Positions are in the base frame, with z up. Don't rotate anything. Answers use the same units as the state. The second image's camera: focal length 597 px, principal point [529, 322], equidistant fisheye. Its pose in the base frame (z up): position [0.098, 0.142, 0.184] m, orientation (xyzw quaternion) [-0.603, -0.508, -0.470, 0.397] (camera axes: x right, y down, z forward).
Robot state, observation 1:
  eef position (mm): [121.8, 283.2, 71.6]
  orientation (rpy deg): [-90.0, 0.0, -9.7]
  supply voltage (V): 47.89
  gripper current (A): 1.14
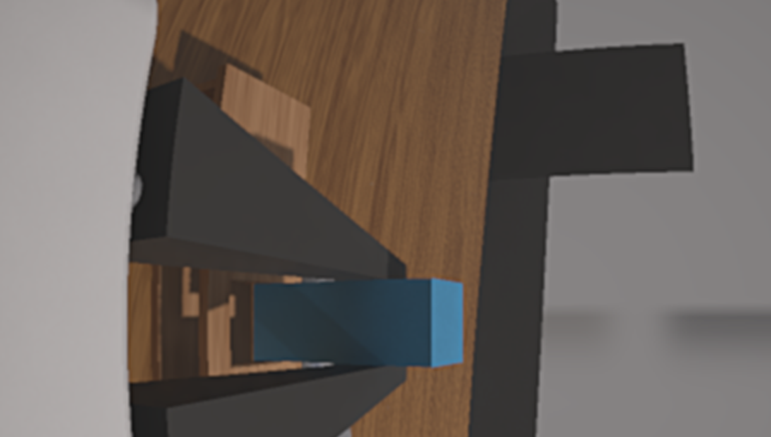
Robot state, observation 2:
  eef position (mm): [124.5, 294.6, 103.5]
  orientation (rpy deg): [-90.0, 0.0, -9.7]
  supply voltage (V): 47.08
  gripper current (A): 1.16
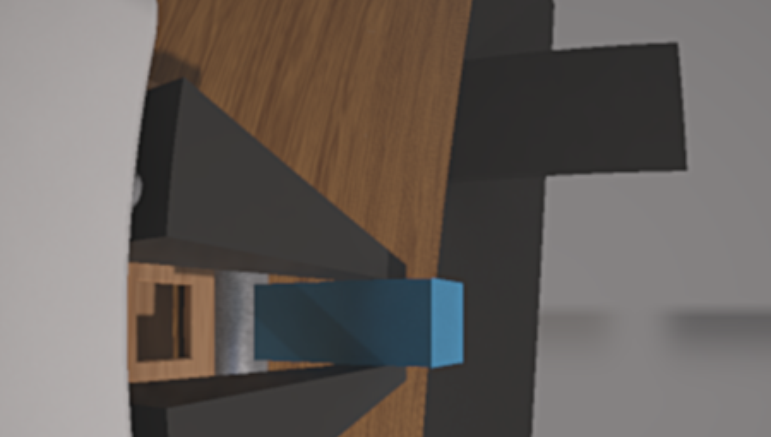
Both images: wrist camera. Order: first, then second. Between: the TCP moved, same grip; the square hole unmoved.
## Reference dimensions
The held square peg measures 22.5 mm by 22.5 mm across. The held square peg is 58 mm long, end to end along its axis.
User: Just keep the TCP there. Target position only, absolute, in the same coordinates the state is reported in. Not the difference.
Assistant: [124.5, 294.6, 103.5]
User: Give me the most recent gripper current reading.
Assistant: 1.16 A
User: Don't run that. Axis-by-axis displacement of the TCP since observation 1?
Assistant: [2.7, 11.4, 31.9]
